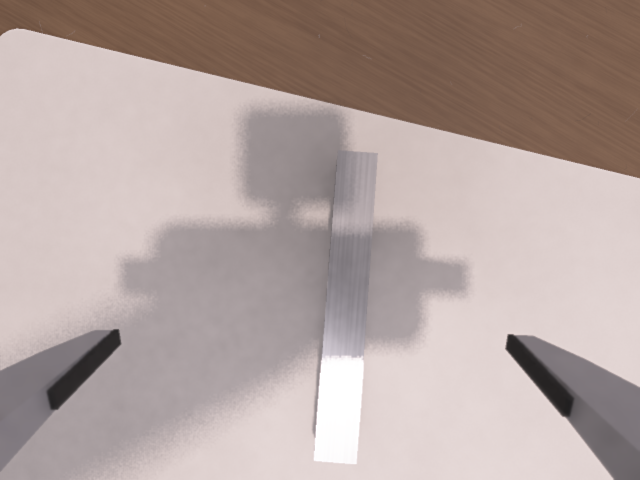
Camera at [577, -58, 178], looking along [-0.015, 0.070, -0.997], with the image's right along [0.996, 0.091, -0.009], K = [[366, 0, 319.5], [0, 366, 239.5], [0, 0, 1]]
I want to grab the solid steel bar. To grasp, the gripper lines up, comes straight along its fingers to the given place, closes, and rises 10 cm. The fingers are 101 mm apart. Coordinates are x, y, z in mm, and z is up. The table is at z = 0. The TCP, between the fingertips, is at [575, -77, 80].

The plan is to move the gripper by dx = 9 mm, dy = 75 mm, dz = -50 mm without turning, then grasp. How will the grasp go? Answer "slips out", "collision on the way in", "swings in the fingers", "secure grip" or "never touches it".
never touches it

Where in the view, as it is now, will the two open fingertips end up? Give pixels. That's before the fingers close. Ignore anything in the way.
[231, 132] and [476, 133]

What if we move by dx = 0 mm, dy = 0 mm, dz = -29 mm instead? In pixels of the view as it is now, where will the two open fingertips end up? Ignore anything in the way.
[168, 319] and [462, 323]

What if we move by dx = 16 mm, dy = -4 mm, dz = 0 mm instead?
[177, 356] and [565, 361]

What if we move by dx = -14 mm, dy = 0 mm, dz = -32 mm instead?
[129, 315] and [418, 318]

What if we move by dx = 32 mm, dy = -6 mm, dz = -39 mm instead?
[264, 339] and [540, 342]

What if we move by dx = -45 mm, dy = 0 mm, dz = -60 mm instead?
[94, 299] and [329, 302]

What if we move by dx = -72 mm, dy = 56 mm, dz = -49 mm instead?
[31, 157] and [277, 159]

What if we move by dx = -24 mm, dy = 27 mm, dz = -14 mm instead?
[79, 230] and [408, 233]

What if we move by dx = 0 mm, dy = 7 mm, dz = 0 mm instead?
[124, 309] and [507, 313]
